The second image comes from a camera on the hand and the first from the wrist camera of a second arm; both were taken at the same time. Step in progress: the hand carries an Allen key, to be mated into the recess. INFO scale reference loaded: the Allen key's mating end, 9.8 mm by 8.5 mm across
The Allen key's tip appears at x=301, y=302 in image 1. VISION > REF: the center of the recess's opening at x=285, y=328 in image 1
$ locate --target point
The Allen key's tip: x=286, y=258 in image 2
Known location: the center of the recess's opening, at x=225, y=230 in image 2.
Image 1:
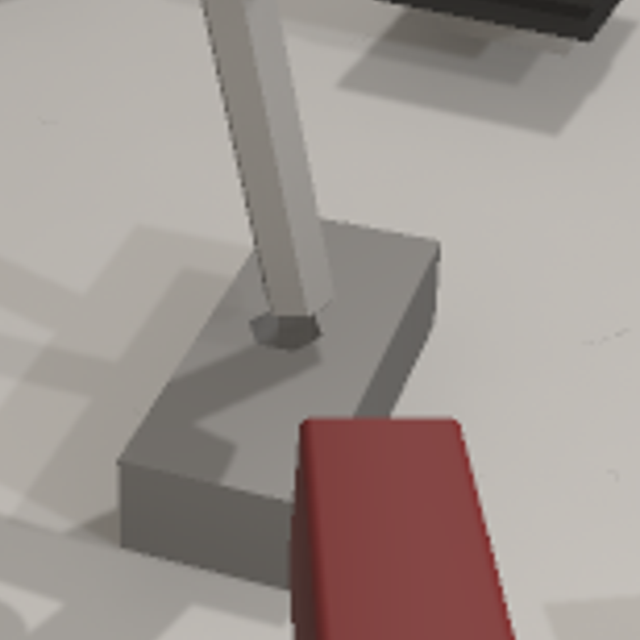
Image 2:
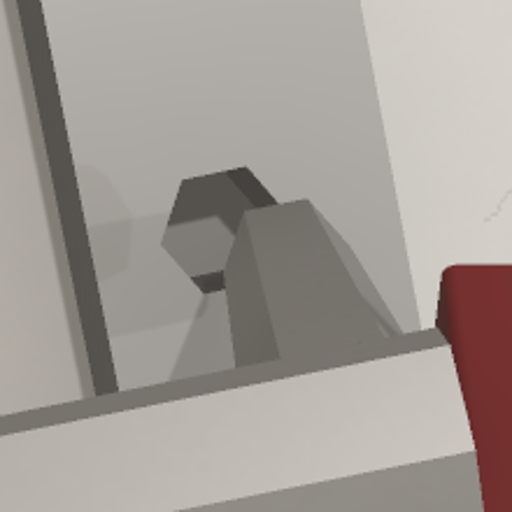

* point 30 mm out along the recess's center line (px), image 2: x=324, y=261
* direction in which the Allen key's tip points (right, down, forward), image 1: [0.22, 0.83, 0.52]
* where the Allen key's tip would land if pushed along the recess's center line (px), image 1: x=300, y=342
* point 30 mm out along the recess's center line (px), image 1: x=289, y=137
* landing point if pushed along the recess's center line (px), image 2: x=265, y=251
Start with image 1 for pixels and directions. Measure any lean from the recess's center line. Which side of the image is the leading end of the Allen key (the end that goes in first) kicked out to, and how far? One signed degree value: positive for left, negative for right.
-11.3°
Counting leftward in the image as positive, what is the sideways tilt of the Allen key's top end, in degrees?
11.3°
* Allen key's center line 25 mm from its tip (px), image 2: x=304, y=308
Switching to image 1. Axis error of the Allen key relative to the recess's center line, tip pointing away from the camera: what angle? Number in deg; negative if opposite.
-3.2
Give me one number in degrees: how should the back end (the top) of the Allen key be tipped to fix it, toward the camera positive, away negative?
+3.2°
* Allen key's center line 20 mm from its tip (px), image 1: x=273, y=170
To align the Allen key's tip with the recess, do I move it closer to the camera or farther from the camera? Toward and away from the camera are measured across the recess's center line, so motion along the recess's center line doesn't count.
farther
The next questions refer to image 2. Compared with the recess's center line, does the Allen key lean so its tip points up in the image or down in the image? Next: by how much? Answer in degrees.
2.7° up
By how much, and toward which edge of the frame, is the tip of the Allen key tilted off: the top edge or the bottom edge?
2.7° toward the top edge
